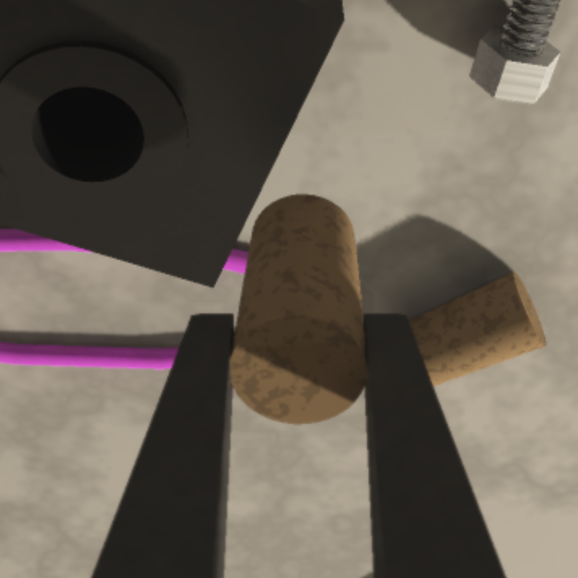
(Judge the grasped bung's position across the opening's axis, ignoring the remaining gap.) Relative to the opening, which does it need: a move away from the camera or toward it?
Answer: toward
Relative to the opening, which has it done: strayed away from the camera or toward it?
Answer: away
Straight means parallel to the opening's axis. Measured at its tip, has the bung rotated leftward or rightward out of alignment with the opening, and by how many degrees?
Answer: Rightward, 4°
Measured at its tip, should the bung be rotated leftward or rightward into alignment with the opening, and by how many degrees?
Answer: Leftward, 4°
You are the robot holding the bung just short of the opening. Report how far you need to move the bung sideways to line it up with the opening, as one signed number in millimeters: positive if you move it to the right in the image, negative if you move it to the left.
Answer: -23 mm
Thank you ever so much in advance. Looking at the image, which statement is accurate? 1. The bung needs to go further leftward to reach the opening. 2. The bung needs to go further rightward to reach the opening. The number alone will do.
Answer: 1
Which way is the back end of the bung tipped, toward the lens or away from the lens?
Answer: Toward the lens
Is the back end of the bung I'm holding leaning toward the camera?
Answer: Yes.
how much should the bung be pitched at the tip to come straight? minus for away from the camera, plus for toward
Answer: +5°
